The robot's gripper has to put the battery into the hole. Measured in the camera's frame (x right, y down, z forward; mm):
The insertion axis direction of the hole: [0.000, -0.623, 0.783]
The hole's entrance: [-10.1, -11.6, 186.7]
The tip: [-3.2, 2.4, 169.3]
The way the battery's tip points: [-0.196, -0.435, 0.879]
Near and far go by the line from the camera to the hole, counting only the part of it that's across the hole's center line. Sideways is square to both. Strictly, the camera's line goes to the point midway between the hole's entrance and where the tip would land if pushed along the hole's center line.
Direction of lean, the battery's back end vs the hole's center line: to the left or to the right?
right
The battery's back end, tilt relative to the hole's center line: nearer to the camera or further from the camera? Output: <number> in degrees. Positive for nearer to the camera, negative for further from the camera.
13
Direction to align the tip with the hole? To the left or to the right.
left
